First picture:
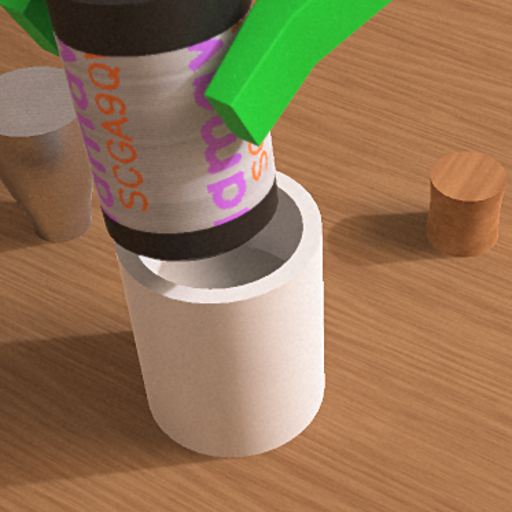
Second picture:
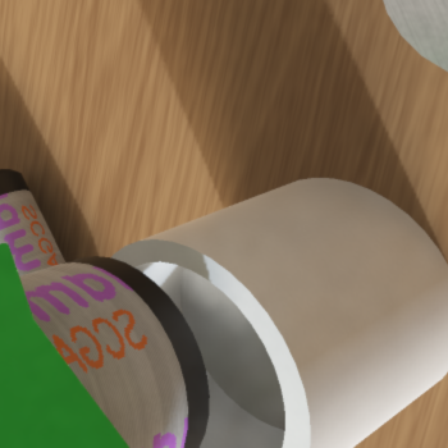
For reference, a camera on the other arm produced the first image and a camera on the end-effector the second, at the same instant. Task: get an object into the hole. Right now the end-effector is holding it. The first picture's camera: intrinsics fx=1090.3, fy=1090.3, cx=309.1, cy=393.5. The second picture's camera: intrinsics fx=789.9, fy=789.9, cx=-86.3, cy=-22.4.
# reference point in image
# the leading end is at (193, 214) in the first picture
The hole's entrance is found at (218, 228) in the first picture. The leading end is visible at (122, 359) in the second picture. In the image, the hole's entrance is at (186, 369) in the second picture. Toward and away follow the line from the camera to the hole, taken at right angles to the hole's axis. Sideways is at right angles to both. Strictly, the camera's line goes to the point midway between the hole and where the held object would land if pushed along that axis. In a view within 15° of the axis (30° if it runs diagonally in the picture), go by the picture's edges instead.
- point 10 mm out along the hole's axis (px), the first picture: (214, 193)
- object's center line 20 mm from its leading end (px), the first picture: (176, 130)
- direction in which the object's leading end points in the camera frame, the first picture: [0.09, 0.72, 0.69]
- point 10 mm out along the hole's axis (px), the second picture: (149, 389)
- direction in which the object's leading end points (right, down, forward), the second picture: [0.77, 0.04, 0.64]
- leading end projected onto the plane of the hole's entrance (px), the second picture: (155, 342)
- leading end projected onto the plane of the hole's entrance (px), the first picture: (197, 246)
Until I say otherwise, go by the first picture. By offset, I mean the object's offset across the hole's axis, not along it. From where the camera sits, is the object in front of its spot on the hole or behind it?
in front
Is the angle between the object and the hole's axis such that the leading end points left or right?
right
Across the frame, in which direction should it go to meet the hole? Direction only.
right
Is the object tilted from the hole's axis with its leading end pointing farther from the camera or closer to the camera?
closer
